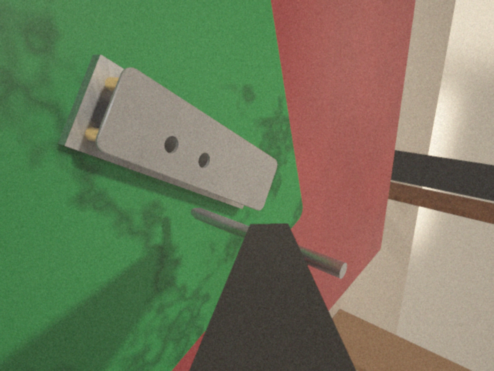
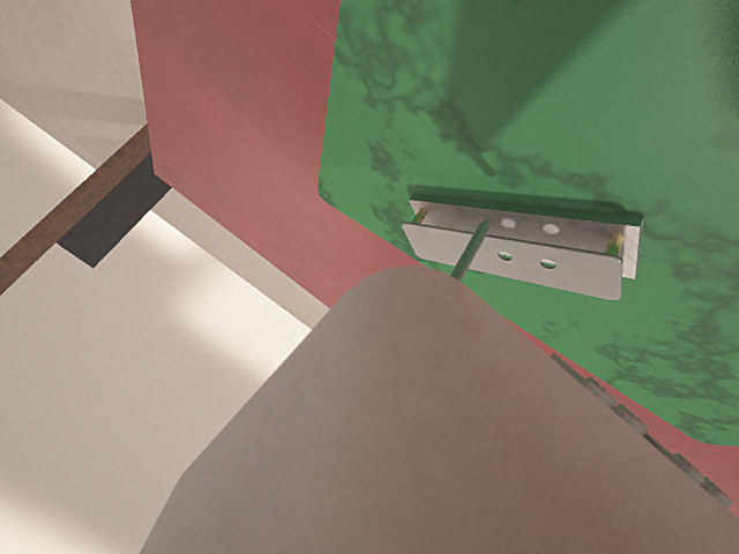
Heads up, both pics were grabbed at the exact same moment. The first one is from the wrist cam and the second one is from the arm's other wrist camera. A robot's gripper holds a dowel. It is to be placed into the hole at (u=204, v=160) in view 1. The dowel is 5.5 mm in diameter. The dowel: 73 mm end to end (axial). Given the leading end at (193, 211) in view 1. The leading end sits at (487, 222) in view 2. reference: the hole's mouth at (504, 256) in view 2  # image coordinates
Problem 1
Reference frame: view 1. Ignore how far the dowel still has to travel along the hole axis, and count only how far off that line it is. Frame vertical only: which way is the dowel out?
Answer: Toward the bottom

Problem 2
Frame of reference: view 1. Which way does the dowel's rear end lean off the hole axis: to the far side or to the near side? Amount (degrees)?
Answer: 0.0 degrees

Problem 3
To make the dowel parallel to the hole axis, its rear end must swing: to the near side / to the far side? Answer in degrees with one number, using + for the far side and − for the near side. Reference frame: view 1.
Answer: 0.0

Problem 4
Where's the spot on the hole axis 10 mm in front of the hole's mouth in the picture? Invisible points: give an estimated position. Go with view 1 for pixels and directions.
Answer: (220, 164)

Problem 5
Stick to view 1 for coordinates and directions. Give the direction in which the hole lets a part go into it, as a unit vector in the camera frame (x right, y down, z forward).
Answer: [-0.77, -0.22, 0.60]

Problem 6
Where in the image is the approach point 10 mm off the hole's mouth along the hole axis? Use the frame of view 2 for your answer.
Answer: (496, 271)

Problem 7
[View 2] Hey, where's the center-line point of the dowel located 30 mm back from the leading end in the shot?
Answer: (458, 273)

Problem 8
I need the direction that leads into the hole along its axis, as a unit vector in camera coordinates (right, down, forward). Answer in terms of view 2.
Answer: [0.52, -0.78, 0.35]

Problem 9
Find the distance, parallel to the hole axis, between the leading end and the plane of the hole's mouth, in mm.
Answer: 0.2 mm

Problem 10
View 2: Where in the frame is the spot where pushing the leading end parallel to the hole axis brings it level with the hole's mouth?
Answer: (487, 222)

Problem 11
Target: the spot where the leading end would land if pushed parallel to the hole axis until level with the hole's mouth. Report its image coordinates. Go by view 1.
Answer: (193, 211)
